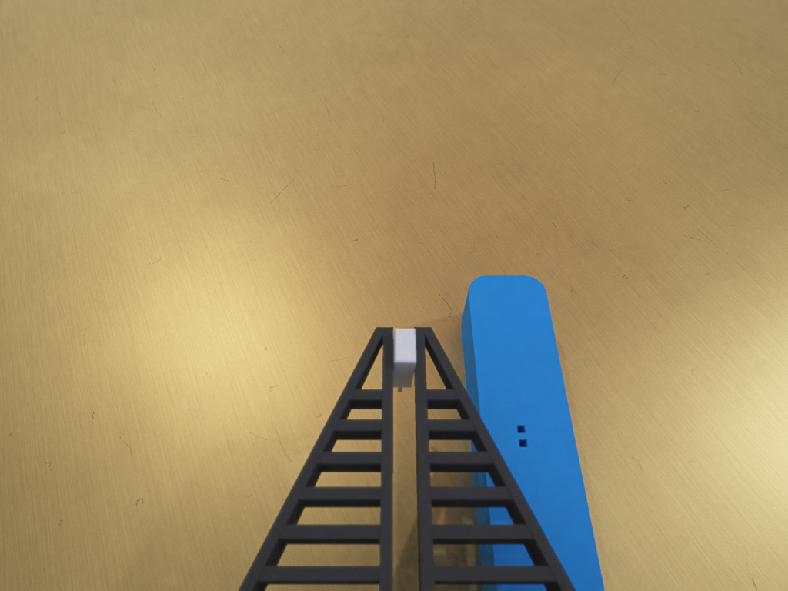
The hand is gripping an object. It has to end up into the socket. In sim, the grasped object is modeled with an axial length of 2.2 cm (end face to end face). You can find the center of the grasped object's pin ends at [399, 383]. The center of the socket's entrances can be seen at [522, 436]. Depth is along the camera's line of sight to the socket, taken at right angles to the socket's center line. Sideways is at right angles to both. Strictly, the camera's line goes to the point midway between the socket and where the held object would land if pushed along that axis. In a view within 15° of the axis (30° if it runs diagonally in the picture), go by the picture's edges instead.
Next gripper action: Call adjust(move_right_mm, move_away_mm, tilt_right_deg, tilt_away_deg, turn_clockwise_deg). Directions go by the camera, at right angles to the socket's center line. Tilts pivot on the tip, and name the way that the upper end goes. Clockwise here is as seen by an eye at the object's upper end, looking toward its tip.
adjust(31.8, -1.2, -3, 0, 0)
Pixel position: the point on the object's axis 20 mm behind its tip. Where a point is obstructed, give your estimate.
[404, 348]
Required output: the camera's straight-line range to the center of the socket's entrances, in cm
13.0 cm
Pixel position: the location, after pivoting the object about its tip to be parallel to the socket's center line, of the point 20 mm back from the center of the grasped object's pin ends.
[400, 346]
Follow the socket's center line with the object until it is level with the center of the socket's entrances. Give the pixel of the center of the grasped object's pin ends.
[399, 388]
